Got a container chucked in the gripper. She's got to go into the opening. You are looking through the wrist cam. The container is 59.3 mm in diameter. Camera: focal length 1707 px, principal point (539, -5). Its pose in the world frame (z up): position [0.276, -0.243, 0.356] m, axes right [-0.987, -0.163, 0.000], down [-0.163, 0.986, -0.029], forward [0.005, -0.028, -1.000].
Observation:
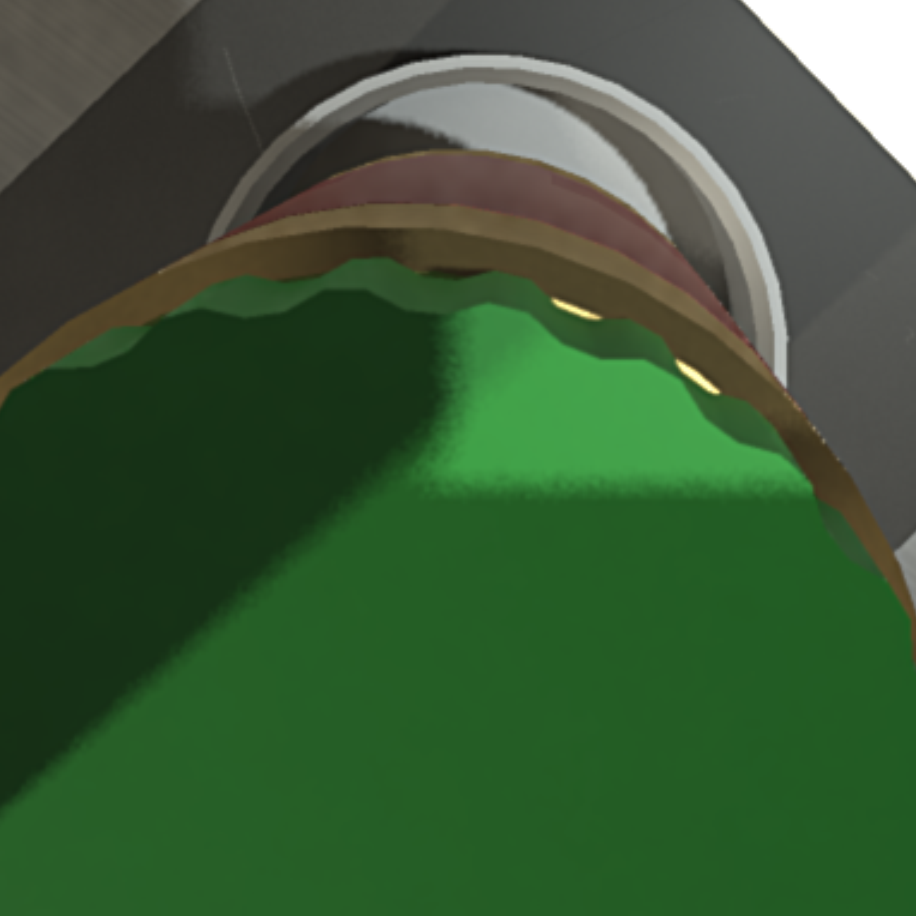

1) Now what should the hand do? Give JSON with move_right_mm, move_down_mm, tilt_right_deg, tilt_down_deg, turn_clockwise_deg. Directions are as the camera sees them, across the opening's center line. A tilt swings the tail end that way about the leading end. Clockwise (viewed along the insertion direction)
{"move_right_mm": 1.6, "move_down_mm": -1.6, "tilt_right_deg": 0, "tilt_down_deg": 1, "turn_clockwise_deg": 0}
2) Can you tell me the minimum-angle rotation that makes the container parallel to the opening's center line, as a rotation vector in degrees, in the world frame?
[-1, 0, 0]
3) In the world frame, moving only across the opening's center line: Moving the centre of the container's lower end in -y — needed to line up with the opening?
yes
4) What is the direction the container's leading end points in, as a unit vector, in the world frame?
[0.00, 0.01, -1.00]
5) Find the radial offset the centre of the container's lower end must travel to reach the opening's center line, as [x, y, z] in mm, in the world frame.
[-1.4, -1.8, 0.0]
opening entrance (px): (485, 356)
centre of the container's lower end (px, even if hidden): (457, 441)
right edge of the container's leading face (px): (729, 441)
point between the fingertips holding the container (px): (405, 685)
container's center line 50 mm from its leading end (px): (424, 595)
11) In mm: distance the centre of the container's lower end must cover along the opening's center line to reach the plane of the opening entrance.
Can't tell exactly when looking along the axis: roughly 23 to 46 mm. A side view would settle it.
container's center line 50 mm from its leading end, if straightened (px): (423, 603)
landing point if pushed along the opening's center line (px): (472, 369)
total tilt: 1°
